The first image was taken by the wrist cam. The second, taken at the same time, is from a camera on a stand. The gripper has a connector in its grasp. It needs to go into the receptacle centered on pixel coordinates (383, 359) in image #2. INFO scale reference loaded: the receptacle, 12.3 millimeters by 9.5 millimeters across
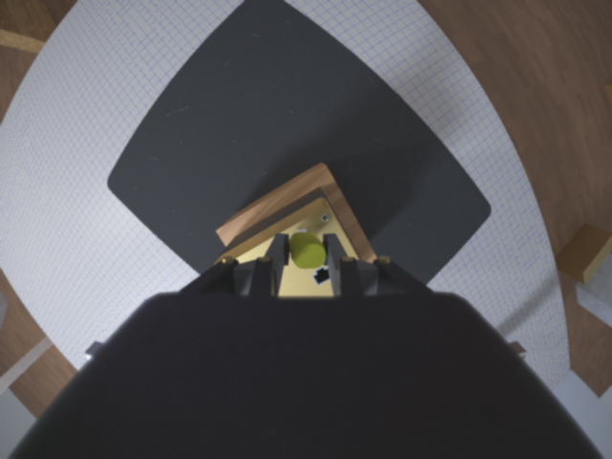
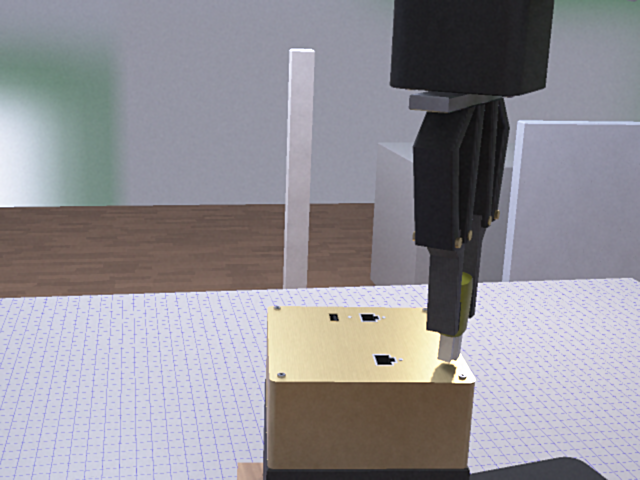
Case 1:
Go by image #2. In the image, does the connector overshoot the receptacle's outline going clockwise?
Yes.
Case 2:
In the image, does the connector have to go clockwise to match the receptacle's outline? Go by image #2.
No.
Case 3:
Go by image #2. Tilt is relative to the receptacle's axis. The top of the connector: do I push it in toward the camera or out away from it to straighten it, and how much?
Out away from the camera, 7.0 degrees
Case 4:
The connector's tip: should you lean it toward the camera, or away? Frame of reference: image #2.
toward
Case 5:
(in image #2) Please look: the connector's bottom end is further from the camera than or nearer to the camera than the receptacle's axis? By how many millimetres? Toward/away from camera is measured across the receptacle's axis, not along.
further, 5 mm
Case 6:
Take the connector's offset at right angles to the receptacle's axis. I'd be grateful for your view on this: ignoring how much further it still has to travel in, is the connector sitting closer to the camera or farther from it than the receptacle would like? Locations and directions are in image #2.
farther
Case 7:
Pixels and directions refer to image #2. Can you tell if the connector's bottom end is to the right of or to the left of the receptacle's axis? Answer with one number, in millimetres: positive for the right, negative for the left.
31
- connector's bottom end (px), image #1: [301, 237]
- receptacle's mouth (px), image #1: [323, 276]
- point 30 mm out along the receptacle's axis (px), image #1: [326, 297]
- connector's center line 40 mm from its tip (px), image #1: [308, 255]
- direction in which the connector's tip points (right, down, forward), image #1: [-0.10, -0.19, 0.98]
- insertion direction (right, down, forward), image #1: [0.00, -0.26, 0.97]
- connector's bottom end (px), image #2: [447, 356]
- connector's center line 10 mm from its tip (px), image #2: [449, 338]
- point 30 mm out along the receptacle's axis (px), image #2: [386, 301]
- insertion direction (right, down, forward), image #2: [-0.04, 0.97, 0.26]
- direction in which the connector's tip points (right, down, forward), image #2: [-0.06, 0.92, 0.38]
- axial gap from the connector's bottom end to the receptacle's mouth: 3 mm
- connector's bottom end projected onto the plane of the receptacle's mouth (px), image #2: [446, 361]
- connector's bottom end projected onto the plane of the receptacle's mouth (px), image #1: [301, 236]
